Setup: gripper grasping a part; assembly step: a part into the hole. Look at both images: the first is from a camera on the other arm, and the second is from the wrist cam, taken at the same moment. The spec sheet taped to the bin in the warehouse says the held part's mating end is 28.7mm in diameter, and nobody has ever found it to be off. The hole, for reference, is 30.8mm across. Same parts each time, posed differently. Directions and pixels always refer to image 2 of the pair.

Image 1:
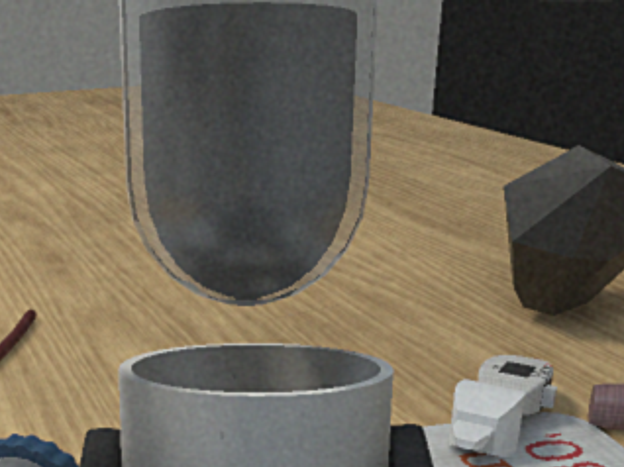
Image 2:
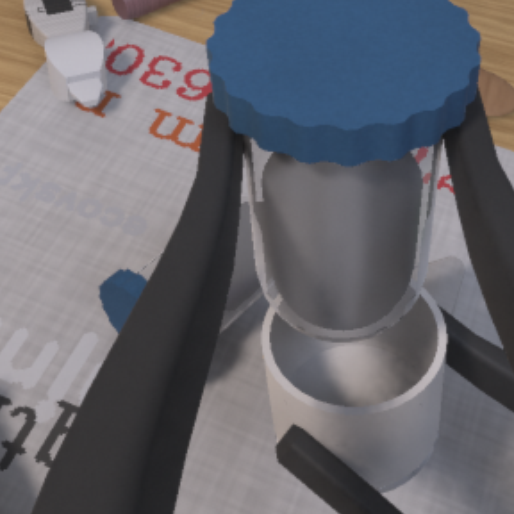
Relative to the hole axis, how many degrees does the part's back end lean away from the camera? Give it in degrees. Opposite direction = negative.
-1

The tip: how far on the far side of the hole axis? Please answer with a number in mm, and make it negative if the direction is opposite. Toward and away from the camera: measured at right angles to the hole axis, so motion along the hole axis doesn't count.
0.0
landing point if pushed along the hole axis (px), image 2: x=342, y=332

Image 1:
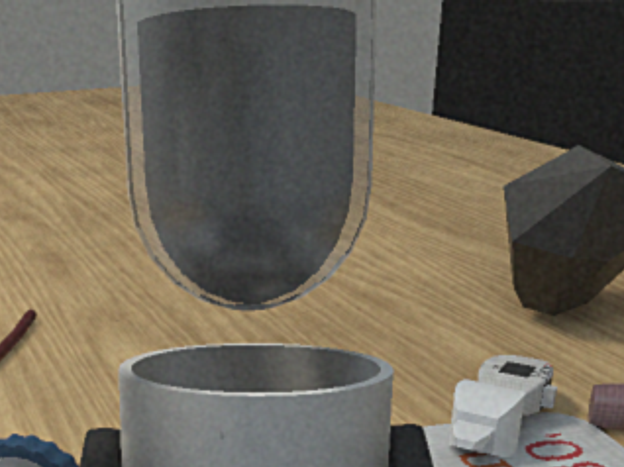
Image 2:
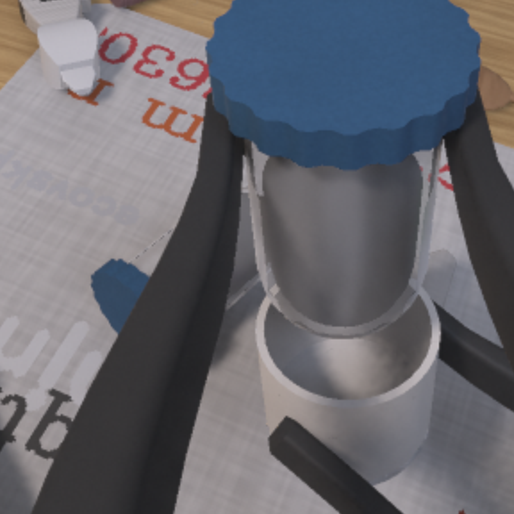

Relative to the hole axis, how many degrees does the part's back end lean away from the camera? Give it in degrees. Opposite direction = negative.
-2
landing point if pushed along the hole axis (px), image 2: x=341, y=325

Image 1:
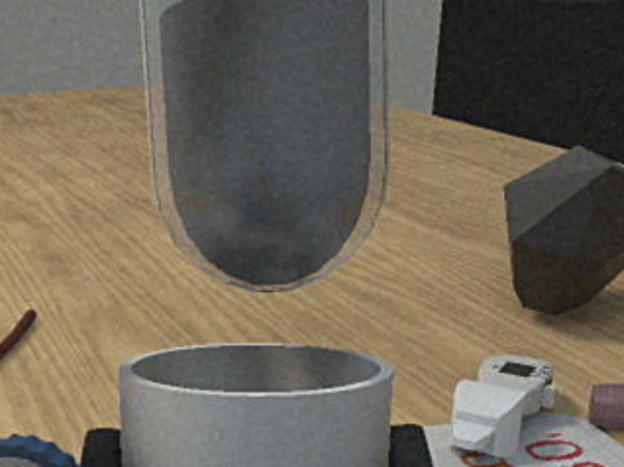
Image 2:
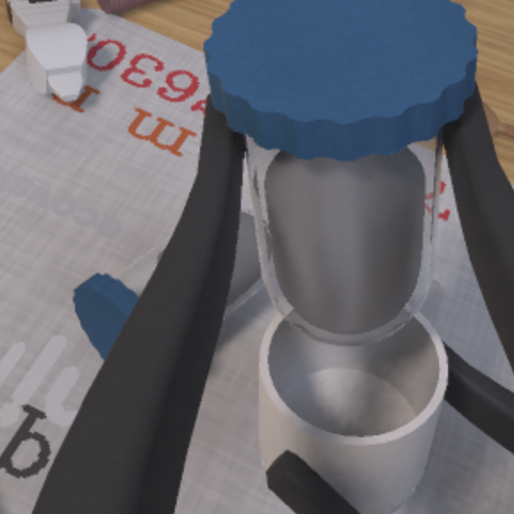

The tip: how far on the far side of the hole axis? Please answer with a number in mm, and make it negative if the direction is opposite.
+3.5
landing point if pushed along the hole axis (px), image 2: x=345, y=341
